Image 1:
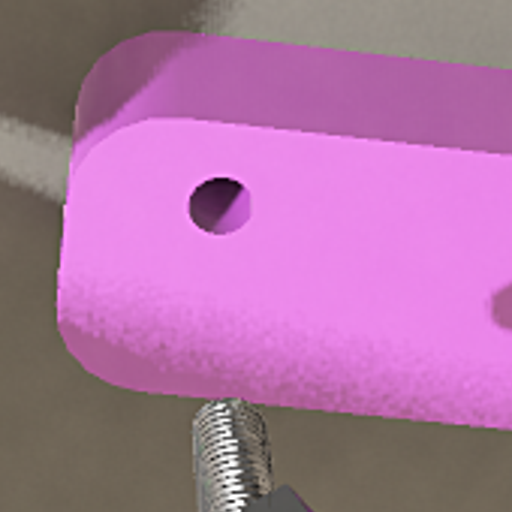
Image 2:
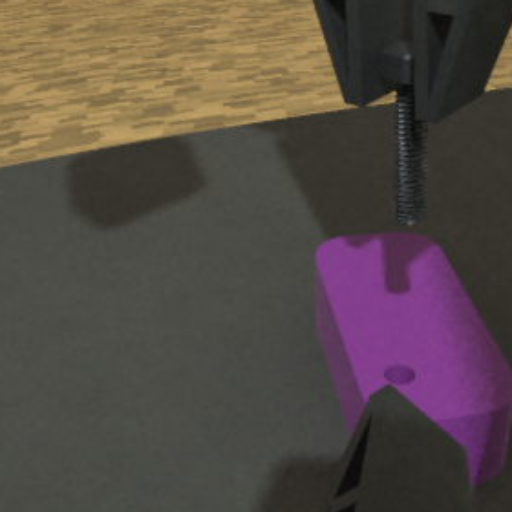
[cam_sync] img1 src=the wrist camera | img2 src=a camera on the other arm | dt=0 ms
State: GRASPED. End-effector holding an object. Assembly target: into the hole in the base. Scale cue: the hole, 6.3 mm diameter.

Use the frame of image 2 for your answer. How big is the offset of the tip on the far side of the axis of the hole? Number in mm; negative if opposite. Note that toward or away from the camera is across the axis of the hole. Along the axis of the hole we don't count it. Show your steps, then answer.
Image 2: tip at [408, 217], hole at [399, 374]
Image 1: tip at [229, 426], hole at [220, 206]
Let g be the gap along the axis, d the offset away from image 2's camera, and s the offset to the right in image 2
s ≈ -0.2 mm
In image 2 it looks 27.6 mm out along the axis: 0.78 g + 0.62 d = 27.6
In image 1 it looks -0.4 mm across the axis (right is positive): 0.88 d - 0.48 s = -0.4
Solving: g = 35.8 mm, d = -0.6 mm
Answer: -0.6

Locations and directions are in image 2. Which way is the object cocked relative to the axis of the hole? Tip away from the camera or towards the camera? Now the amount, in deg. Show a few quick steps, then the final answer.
Tip at [408, 217]
20 mm back along its center line: [412, 110]
If it were straight, that would be at [416, 111]
The difference has a component of 0.8 px away from the camera
At about 2.16 px/mm, that's 0.8 / 2.16 = 0.4 mm
Its rear end leans asin(0.4 / 20) = 1° that way, so its tip points towards the camera
Answer: 1° towards
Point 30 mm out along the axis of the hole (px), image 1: [231, 388]
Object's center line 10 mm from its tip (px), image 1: [237, 505]
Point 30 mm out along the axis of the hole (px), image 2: [408, 244]
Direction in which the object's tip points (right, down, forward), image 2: [-0.05, 0.87, 0.49]
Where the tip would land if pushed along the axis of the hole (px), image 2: [398, 376]
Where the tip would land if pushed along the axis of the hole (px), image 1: [216, 202]

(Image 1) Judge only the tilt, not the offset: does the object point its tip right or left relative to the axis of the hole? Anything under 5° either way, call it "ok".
ok
